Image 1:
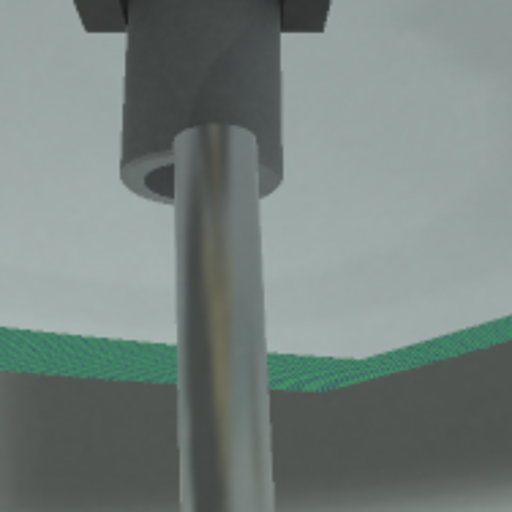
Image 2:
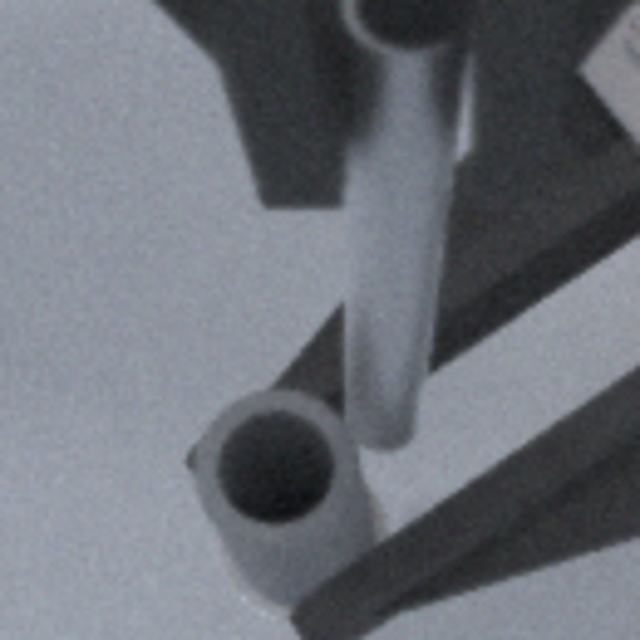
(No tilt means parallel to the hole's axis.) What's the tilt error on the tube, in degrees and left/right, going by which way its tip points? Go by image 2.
3° left

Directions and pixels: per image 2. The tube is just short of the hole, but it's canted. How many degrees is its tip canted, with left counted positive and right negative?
+3°

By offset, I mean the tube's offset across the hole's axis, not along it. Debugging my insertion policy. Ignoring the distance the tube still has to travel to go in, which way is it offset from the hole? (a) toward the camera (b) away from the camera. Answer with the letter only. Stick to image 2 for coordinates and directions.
b

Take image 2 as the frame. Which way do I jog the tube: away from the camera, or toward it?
toward

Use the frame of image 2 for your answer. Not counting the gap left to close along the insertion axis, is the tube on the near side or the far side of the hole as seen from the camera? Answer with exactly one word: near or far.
far

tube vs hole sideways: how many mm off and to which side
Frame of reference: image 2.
11.2 mm, right
